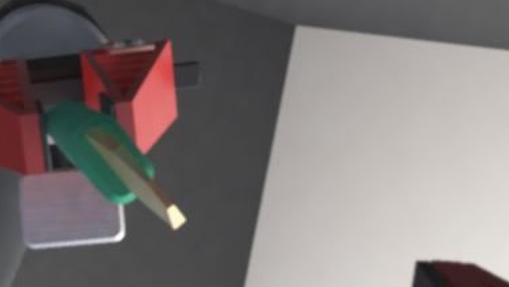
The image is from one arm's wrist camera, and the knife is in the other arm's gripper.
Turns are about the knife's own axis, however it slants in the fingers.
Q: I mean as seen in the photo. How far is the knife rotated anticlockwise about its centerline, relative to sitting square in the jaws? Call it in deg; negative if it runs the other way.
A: +32
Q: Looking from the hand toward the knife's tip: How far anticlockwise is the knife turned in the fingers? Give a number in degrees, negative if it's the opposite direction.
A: -32
